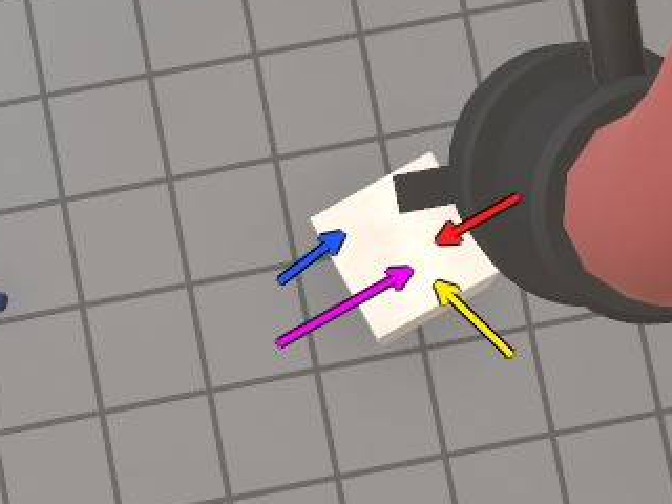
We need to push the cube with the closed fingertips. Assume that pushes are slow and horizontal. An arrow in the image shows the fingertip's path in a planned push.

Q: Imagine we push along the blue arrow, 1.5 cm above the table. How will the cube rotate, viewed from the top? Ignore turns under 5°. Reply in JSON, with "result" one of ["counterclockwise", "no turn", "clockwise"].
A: {"result": "clockwise"}

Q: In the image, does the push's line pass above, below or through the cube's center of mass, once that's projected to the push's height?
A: Above it

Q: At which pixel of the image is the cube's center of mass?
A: (404, 254)

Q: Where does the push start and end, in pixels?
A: From (281, 280) to (340, 235)
